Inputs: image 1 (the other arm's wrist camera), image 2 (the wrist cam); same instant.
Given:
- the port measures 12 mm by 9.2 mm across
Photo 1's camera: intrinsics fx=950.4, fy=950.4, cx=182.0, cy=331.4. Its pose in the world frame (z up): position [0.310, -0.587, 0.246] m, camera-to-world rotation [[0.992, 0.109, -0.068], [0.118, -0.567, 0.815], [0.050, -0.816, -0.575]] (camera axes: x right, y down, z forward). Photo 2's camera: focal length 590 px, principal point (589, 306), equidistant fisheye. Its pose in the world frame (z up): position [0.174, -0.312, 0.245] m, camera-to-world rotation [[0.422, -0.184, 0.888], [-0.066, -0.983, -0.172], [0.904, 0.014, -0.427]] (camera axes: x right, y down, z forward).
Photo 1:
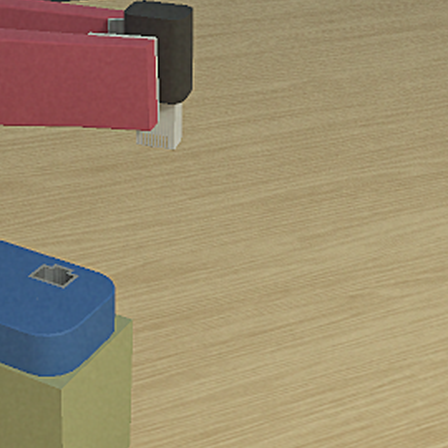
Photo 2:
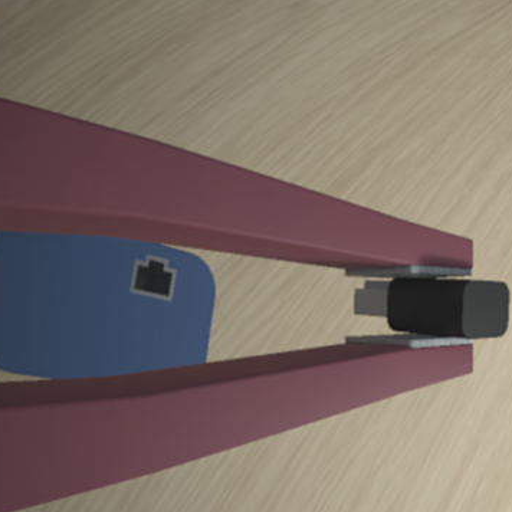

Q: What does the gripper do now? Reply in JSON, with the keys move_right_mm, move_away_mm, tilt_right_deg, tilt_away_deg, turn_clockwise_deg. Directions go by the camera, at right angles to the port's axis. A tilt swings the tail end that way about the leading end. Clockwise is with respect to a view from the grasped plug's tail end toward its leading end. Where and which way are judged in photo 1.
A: {"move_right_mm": -32.6, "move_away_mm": 18.3, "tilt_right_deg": 2, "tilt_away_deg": 1, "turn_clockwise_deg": 10}
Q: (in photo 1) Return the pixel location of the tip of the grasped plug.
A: (158, 142)
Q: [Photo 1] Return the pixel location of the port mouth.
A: (53, 276)
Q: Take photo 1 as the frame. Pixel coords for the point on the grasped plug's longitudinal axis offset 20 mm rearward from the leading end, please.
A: (158, 76)
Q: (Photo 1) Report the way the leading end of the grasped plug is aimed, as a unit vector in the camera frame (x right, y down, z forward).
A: [-0.02, 0.80, 0.60]
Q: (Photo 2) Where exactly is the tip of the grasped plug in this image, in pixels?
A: (369, 301)
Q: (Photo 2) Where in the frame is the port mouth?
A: (153, 280)
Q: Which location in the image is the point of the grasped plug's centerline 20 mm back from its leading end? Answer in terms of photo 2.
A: (425, 305)
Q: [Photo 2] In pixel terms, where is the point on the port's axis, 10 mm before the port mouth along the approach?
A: (166, 280)
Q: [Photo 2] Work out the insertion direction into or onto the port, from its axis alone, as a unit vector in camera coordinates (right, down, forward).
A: [-0.90, -0.01, 0.43]
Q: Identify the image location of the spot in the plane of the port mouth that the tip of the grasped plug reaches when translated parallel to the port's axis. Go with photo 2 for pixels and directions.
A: (254, 299)
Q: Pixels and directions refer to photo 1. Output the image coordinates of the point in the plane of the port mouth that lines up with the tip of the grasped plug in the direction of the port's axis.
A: (152, 306)
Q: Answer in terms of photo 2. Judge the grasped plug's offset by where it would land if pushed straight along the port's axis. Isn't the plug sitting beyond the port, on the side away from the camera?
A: Yes
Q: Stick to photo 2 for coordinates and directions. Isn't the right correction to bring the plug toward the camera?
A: Yes
